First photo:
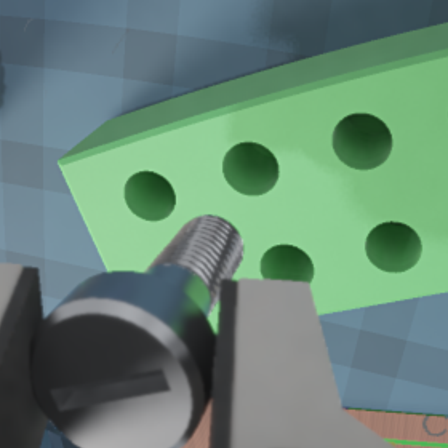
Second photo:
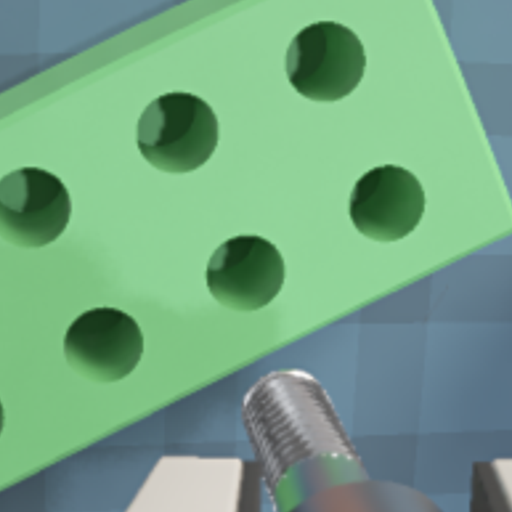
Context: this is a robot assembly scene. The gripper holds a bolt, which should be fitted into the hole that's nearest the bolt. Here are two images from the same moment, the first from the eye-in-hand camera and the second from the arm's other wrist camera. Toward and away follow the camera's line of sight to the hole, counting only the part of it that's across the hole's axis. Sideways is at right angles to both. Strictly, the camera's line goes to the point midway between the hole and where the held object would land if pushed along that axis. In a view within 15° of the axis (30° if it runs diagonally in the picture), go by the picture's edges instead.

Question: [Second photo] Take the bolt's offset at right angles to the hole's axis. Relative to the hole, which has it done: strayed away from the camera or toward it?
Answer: away
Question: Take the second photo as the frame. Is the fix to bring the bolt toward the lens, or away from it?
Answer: Toward the lens, 2 mm.
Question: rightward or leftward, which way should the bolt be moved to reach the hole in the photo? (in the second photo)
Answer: rightward
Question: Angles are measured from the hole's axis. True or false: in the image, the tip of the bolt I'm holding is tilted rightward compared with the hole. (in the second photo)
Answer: True
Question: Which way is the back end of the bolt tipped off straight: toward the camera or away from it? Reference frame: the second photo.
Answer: The back end is tipped away from the camera.
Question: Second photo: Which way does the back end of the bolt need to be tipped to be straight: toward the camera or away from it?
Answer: The back end needs to be tipped toward the camera.
